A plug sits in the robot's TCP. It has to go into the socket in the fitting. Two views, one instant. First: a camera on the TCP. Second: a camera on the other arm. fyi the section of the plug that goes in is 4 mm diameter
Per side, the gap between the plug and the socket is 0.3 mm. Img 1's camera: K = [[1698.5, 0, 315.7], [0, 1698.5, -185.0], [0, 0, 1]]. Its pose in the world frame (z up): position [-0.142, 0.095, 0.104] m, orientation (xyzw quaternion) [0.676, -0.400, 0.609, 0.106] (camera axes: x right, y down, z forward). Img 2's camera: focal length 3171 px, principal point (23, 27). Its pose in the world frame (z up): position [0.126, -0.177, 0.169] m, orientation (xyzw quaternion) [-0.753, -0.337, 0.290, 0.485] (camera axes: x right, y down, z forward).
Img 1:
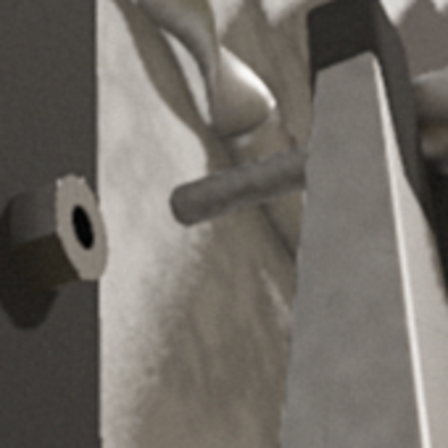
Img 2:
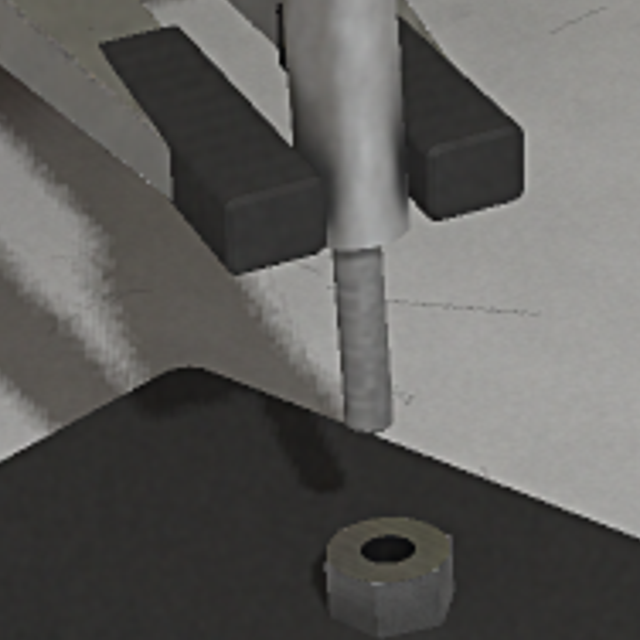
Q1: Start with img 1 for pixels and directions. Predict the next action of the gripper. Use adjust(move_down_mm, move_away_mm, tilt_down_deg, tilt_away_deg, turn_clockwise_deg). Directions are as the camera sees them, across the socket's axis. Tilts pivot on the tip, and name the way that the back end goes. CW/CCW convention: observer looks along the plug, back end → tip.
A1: adjust(-1.0, 1.8, 0, 1, 0)
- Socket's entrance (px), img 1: (82, 227)
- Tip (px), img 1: (176, 208)
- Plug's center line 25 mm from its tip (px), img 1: (420, 128)
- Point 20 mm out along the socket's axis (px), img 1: (269, 166)
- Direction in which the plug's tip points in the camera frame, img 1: [-0.90, 0.35, 0.26]
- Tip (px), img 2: (369, 426)
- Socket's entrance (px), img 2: (388, 549)
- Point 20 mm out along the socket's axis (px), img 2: (371, 334)
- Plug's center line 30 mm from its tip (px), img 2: (345, 87)
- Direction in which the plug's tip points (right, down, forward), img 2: [0.10, 0.93, 0.34]
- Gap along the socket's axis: 10.6 mm
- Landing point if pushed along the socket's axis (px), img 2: (378, 538)
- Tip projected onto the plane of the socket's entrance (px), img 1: (77, 240)
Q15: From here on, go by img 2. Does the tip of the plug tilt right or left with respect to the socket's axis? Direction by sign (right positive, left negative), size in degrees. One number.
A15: 0
